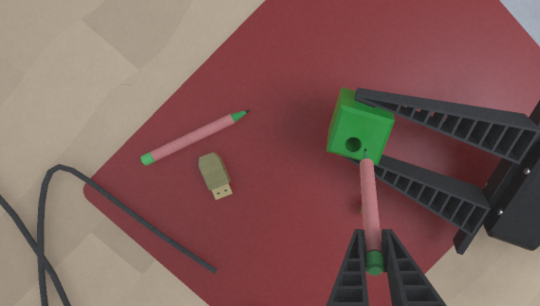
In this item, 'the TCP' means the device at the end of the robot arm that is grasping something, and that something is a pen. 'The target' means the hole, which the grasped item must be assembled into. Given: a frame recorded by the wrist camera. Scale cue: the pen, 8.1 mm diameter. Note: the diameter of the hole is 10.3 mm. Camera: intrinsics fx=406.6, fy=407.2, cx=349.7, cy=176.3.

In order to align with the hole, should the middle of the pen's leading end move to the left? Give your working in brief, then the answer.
Leading end at [365, 148], hole at [353, 145]
Gap along the axis ≈ 6.3 mm
Pushed straight in, it lands at [364, 144]
Its miss has a component of 11.7 px to the right
Scale that way ≈ 1.58 px/mm
Offset = 11.7 / 1.58 = 7.4 mm
=> yes
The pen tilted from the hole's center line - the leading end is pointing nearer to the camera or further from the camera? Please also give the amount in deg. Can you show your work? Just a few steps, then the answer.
Leading end at [365, 148]
50 mm back along its center line: [369, 205]
If it were straight, that would be at [368, 190]
The difference has a component of 16.3 px further from the camera
At about 1.64 px/mm, that's 16.3 / 1.64 = 9.9 mm
Its back end leans asin(9.9 / 50) = 11° that way, so its leading end points nearer to the camera
=> 11° nearer
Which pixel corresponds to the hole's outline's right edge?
[361, 144]
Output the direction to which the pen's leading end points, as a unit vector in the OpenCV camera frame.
[-0.02, -0.65, 0.76]
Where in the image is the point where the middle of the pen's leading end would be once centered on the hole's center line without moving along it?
[353, 149]
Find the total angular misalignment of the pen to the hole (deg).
11
